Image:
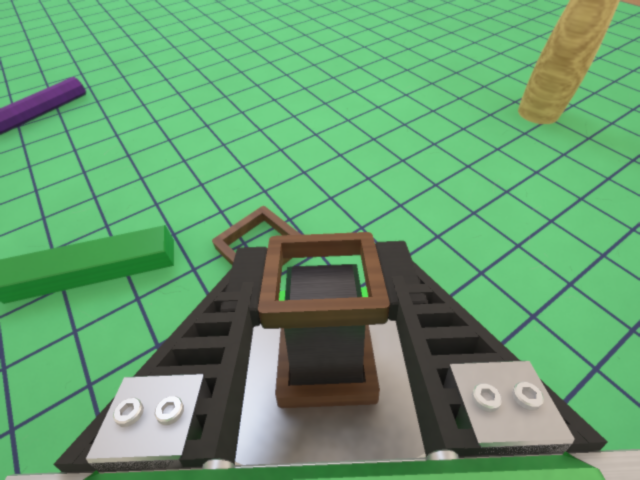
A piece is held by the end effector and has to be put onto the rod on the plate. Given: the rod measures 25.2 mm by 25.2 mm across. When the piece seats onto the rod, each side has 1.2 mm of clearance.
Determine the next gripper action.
It's lined up and straight, so push it straight on.
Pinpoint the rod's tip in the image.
(322, 285)
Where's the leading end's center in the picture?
(322, 283)
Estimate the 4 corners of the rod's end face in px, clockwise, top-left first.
(291, 266), (352, 263), (358, 308), (289, 311)
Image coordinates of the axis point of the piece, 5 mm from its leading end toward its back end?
(322, 272)
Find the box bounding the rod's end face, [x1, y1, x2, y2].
[289, 263, 358, 311]
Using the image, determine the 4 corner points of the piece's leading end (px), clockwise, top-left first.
(271, 251), (370, 247), (388, 324), (260, 330)
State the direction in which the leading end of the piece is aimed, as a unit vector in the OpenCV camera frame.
[0.04, 0.81, 0.59]
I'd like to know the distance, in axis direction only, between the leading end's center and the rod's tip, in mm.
1.0 mm
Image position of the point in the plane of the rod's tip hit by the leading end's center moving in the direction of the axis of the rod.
(322, 285)
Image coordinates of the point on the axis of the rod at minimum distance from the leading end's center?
(322, 283)
